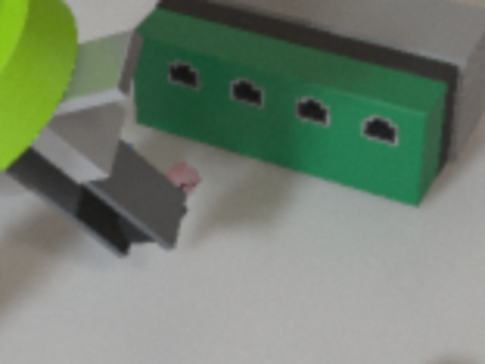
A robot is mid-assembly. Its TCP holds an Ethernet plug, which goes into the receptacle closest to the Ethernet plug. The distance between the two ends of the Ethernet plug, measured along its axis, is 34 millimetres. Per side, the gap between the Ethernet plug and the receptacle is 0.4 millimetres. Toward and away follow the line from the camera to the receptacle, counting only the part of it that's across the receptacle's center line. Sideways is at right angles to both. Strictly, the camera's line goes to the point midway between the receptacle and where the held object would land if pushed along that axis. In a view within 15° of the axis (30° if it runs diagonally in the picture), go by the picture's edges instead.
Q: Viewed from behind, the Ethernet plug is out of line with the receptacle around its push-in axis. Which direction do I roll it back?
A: Clockwise

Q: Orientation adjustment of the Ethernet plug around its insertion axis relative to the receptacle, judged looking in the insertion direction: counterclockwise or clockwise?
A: clockwise
